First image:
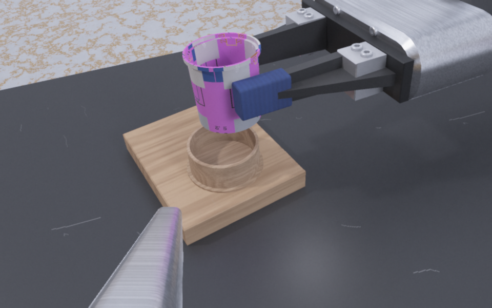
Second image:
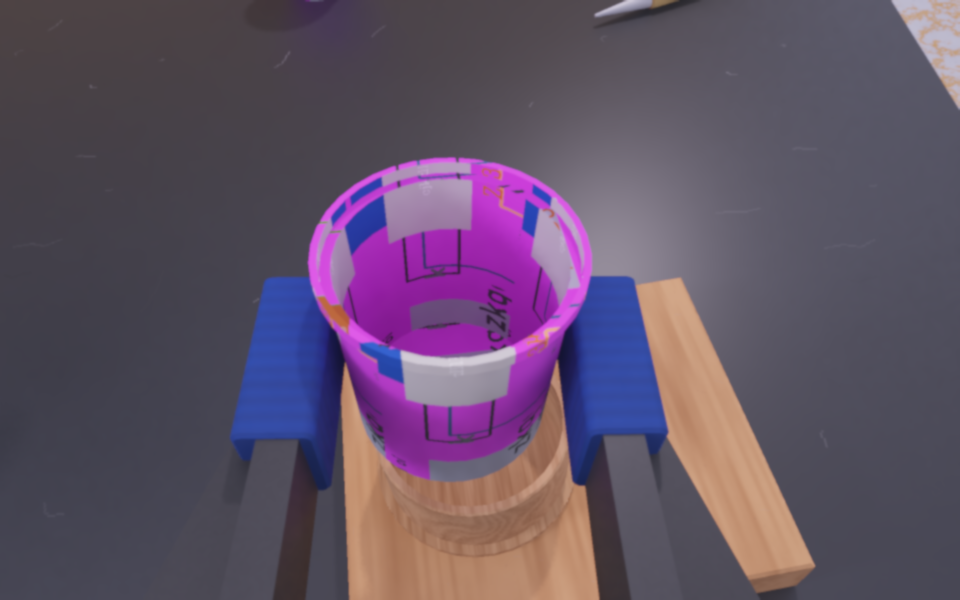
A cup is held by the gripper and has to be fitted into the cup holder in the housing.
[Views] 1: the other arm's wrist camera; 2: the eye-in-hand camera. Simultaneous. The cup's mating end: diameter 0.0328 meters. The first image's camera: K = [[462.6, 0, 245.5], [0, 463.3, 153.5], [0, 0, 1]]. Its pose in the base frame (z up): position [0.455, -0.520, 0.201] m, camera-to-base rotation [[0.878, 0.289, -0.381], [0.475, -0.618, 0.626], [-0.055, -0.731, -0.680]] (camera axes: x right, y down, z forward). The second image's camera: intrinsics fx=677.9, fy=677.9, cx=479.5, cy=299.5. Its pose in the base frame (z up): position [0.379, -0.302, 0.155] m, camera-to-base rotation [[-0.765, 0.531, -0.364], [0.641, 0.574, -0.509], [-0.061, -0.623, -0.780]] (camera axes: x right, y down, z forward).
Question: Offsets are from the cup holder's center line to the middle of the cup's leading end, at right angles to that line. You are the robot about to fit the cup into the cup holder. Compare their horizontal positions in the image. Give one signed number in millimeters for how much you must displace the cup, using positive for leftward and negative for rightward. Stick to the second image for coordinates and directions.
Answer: -3.0 mm

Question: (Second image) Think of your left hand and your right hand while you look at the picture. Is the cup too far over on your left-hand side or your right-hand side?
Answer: It's too far over on the left-hand side.

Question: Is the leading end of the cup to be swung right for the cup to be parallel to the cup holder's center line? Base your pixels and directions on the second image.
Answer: Yes

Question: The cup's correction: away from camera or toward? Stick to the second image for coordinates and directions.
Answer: Away from the camera.

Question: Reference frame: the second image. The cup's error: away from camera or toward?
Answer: Toward the camera.
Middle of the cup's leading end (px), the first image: (230, 115)
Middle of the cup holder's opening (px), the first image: (222, 142)
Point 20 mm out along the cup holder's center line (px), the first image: (219, 113)
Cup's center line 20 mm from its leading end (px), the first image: (225, 82)
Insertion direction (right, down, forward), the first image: [0.06, 0.73, 0.68]
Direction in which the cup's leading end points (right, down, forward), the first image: [0.09, 0.78, 0.62]
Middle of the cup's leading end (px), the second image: (452, 395)
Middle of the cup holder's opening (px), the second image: (471, 418)
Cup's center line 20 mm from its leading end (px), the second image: (451, 328)
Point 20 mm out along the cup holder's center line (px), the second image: (463, 364)
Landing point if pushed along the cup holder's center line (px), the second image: (460, 443)
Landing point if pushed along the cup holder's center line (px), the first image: (233, 141)
